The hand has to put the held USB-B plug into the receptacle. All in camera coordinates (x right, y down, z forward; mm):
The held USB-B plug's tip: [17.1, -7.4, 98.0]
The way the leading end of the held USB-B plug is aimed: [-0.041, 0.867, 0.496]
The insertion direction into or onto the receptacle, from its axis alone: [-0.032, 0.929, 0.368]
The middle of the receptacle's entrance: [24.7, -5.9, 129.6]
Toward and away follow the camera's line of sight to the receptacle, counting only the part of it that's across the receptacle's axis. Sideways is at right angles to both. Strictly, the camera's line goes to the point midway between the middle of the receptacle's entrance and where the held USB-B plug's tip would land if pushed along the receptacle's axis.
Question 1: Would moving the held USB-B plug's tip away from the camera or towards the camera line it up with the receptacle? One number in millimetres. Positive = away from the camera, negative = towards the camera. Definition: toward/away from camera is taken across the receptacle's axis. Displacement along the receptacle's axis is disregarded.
29.8

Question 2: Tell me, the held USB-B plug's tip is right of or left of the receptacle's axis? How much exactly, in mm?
Left, 2.1 mm

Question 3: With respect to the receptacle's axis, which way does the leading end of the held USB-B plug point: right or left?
Left

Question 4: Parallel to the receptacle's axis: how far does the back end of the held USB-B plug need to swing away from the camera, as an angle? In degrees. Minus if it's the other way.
8
